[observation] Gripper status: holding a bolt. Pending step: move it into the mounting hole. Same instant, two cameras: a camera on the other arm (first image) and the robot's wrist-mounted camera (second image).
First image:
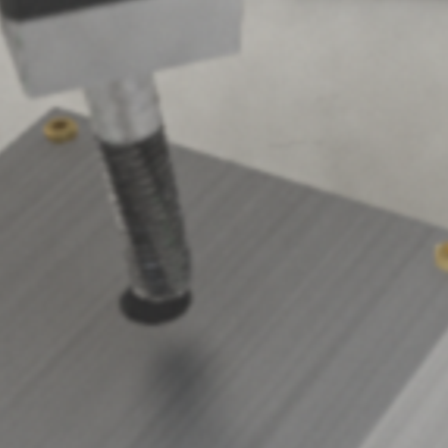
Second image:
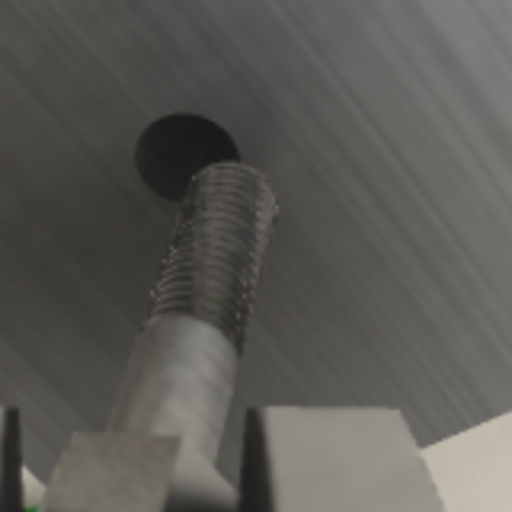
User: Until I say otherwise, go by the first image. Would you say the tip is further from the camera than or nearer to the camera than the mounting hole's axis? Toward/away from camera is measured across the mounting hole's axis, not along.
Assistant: Nearer
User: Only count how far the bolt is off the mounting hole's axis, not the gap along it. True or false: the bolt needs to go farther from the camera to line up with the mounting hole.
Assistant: True
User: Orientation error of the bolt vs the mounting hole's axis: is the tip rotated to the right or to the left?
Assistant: Right
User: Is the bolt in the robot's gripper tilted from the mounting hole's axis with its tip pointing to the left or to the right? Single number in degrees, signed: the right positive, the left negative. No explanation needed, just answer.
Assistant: +2
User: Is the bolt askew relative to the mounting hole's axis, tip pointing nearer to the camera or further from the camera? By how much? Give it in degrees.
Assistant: Nearer, 2°
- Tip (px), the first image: (163,281)
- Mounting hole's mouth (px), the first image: (155,300)
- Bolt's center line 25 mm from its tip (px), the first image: (121,95)
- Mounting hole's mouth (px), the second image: (187,159)
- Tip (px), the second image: (233,198)
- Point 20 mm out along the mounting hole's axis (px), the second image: (150,286)
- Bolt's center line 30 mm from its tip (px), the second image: (163,434)
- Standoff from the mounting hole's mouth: 6.7 mm
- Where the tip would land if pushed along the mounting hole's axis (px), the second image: (242,160)
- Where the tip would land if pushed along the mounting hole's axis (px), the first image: (171,323)
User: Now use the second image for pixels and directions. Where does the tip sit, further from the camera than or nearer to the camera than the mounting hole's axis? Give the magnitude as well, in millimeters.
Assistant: Nearer, 1.4 mm
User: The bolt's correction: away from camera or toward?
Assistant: Away from the camera.
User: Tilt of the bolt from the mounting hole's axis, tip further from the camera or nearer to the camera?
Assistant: Nearer
